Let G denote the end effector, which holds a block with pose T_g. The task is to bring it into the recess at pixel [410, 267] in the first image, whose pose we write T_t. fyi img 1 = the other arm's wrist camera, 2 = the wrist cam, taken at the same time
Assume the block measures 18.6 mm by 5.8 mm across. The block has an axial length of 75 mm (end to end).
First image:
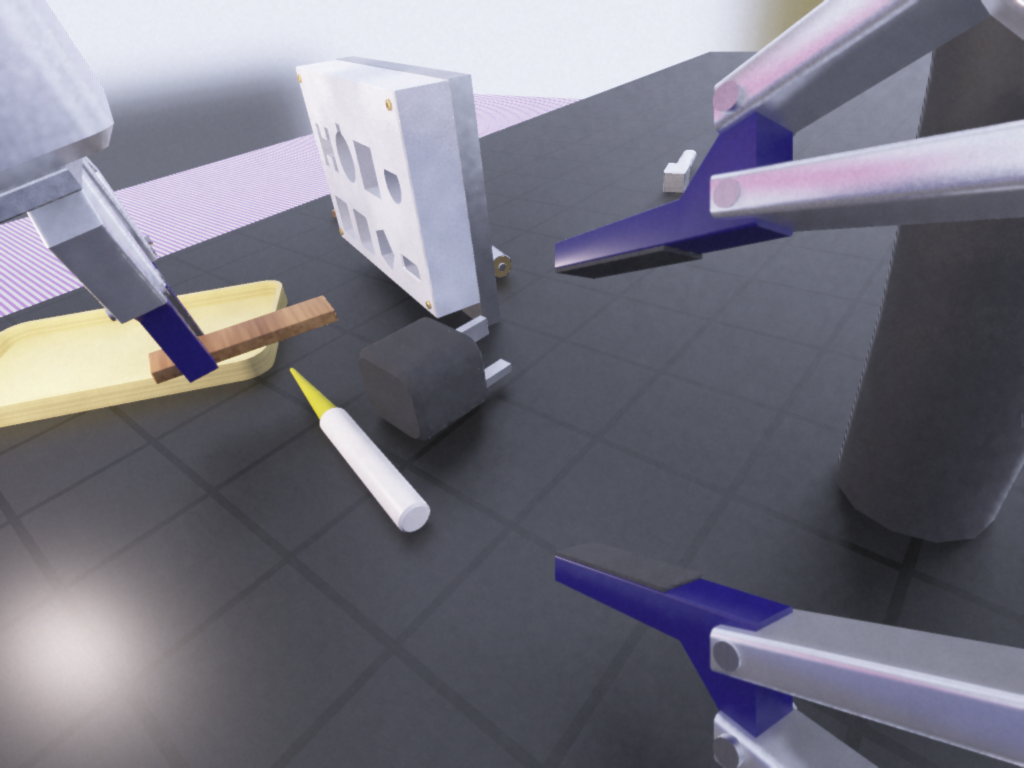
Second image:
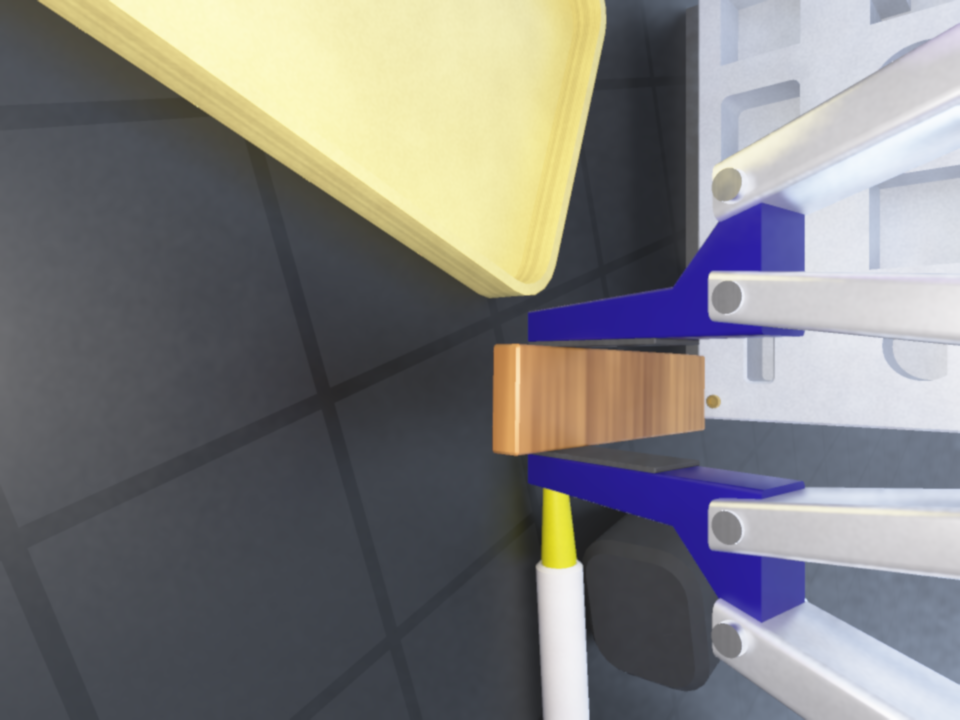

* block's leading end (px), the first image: (330, 307)
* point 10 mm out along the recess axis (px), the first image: (391, 274)
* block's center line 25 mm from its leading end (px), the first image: (275, 326)
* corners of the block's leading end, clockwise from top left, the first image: (323, 296), (334, 310), (337, 319), (326, 305)
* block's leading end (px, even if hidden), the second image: (694, 392)
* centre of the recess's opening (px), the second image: (758, 347)
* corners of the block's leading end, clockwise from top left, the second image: (685, 357), (703, 357), (703, 428), (684, 427)
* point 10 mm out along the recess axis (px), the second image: (747, 346)
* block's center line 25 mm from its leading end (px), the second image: (646, 394)
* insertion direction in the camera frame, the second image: [0.65, 0.00, 0.76]
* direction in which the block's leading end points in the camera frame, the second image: [0.66, 0.02, 0.75]
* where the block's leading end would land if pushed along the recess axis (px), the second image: (756, 387)
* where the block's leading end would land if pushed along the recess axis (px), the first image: (420, 277)
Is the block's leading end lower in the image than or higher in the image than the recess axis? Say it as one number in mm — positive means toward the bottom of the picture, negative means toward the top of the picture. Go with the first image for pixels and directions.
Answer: 5.9
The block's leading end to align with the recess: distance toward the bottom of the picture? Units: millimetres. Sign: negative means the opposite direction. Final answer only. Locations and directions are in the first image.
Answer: -5.9
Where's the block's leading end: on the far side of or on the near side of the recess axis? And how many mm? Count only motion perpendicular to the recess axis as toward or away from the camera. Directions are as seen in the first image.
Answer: 10.7 mm to the near side
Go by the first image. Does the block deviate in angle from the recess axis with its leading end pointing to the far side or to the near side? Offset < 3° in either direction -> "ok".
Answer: ok
